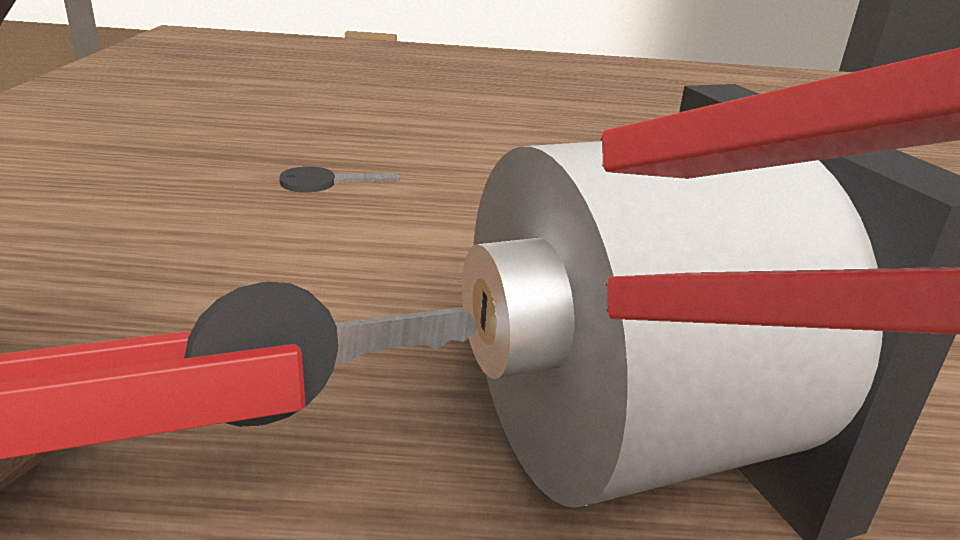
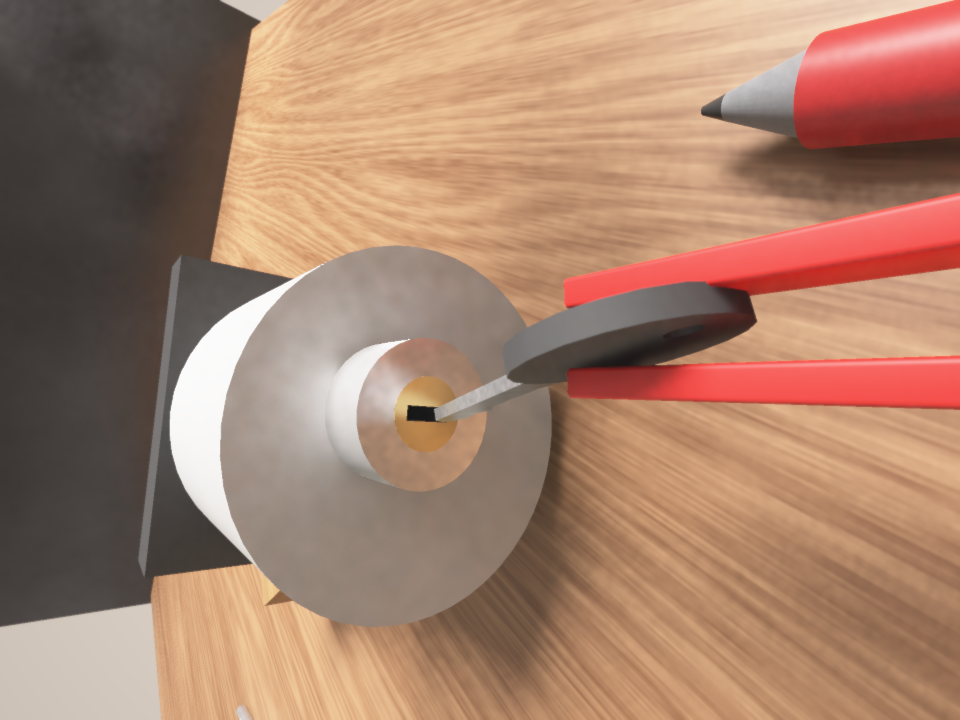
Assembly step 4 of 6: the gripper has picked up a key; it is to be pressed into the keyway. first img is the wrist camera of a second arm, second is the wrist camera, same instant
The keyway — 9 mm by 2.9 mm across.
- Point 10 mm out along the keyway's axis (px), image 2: [459, 416]
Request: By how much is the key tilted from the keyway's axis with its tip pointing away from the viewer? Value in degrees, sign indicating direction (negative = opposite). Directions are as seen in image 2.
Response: 10
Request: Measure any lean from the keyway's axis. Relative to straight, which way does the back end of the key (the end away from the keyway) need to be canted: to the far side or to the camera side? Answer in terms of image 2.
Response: Far side
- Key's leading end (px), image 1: [473, 325]
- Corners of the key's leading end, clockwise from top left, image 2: [441, 411], [452, 409], [454, 420], [443, 422]
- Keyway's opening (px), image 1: [484, 311]
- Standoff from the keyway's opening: 2.0 mm
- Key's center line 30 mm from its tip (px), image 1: [343, 343]
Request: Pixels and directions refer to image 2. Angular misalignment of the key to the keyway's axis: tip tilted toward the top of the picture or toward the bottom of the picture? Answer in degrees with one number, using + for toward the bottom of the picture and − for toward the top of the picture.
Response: 12
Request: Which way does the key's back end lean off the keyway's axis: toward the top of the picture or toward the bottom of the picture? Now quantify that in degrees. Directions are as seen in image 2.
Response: Up, 12°
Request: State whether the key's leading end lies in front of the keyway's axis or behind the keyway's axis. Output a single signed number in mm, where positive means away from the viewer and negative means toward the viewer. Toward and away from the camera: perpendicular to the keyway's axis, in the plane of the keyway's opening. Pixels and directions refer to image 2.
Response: 3.2
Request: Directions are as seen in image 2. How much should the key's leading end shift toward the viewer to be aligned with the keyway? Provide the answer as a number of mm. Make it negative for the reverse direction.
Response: 3.2
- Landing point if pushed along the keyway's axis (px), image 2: [441, 415]
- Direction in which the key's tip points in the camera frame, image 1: [0.82, -0.07, 0.57]
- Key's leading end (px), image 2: [448, 415]
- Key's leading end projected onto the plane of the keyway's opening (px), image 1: [482, 324]
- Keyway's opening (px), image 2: [427, 414]
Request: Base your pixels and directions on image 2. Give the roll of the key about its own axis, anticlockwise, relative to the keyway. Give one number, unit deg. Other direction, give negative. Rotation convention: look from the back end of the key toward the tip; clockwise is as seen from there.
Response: 7
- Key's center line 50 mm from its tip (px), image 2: [656, 326]
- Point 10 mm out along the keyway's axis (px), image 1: [438, 318]
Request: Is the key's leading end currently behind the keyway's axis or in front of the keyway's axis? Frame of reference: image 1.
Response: Behind
